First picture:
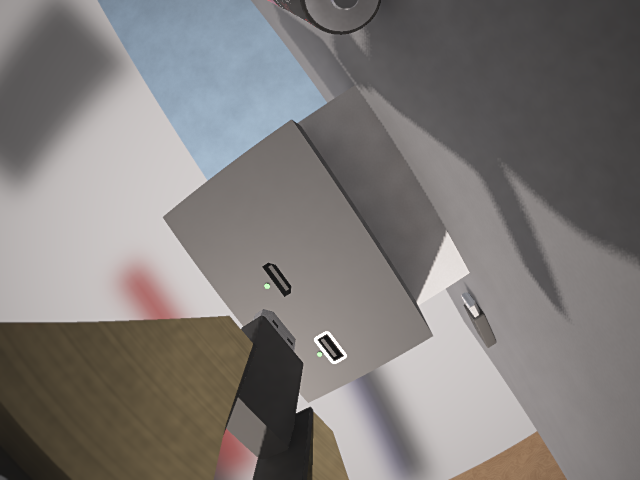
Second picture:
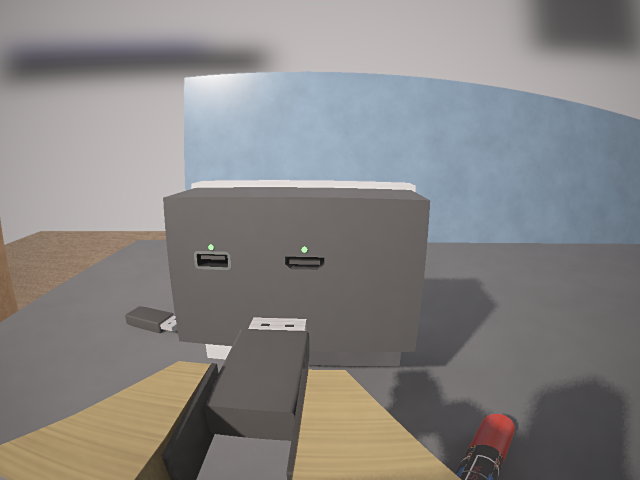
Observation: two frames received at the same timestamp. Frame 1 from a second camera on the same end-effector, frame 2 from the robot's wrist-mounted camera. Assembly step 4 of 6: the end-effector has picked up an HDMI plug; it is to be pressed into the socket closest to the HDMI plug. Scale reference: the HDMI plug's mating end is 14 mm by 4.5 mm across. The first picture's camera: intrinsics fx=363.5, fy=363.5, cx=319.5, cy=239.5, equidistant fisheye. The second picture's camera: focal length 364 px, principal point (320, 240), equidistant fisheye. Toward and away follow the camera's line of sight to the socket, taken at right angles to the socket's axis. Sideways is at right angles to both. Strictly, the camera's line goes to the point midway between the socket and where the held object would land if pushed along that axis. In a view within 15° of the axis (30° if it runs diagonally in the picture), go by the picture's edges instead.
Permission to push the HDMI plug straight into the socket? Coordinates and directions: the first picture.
No. Shift the HDMI plug 5 mm left and 2 mm away from the camera. Then slide it straight in.
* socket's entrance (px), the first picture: (278, 278)
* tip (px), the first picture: (278, 329)
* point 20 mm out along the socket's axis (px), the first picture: (269, 300)
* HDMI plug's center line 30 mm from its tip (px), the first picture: (256, 399)
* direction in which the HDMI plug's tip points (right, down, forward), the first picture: [0.04, -0.24, 0.97]
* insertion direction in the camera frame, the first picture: [0.04, -0.24, 0.97]
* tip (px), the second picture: (280, 325)
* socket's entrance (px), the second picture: (304, 263)
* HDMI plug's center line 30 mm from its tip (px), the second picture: (258, 395)
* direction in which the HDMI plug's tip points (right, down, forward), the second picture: [0.04, -0.24, 0.97]
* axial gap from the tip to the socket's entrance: 39 mm
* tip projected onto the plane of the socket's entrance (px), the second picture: (295, 275)
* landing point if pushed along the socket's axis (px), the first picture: (294, 278)
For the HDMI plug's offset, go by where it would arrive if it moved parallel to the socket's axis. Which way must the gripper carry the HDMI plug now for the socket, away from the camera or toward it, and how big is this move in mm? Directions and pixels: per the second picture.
Toward the camera, 6 mm.
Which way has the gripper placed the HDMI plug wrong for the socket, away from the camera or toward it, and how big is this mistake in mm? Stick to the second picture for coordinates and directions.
Away from the camera, 6 mm.
